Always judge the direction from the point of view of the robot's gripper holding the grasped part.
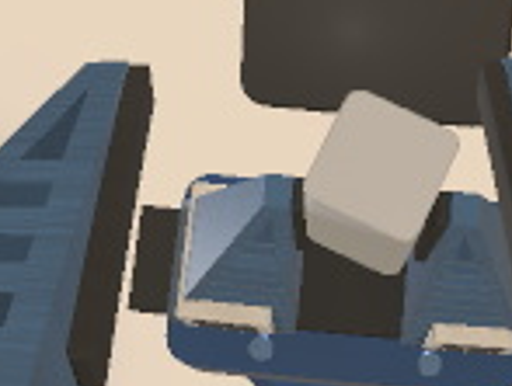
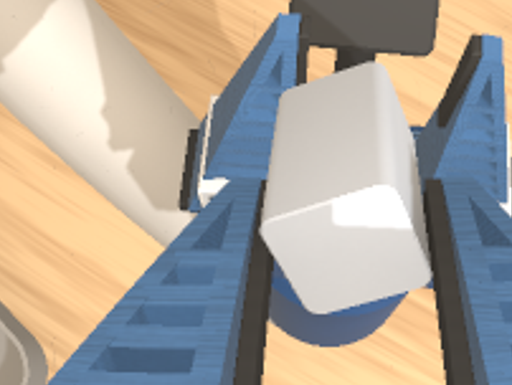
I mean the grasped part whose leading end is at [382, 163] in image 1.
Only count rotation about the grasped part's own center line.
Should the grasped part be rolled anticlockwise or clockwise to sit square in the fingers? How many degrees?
clockwise, 20°

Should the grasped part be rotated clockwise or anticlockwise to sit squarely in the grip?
clockwise
